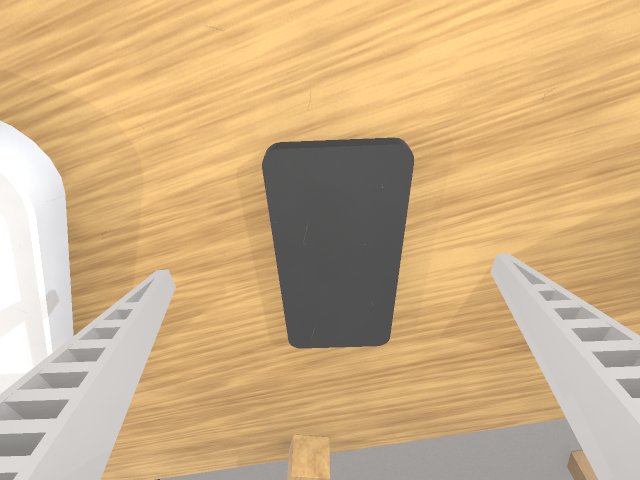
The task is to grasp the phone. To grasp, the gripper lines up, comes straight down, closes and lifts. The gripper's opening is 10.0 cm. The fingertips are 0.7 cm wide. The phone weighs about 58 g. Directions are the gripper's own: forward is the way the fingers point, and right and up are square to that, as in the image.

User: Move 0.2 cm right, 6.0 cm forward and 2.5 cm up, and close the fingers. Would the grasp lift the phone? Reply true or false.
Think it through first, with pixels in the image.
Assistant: Open fingertips: [207, 134] and [450, 120]
Their height above the table: 0.5 cm
Way in: clear.
Between the pads: nothing. They close 0.3 cm to the side of it.
Answer: false

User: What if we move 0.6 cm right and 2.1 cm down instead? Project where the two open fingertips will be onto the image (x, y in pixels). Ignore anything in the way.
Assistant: [208, 321] and [496, 309]

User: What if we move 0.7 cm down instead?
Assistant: [178, 293] and [487, 279]

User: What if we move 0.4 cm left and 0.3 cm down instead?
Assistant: [162, 284] and [477, 270]

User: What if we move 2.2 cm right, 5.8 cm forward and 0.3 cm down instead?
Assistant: [265, 194] and [486, 182]
